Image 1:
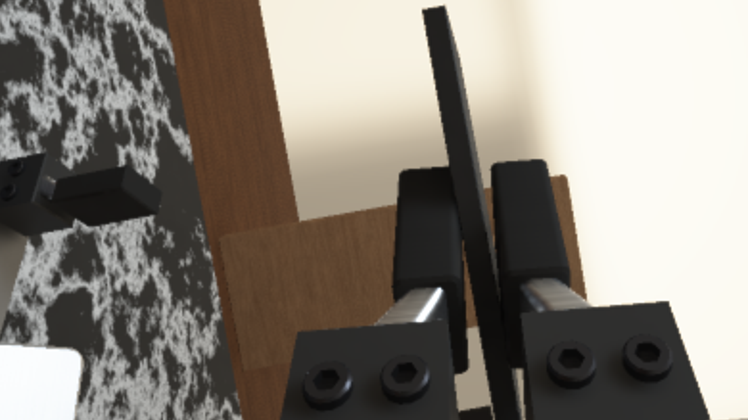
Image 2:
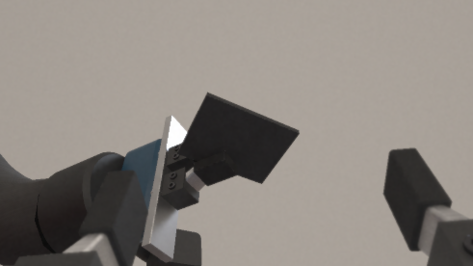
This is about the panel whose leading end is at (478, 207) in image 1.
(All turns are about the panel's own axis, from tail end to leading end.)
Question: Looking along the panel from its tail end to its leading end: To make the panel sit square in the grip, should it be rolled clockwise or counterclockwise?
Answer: Clockwise
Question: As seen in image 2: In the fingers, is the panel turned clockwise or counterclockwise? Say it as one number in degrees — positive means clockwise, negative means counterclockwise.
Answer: 6
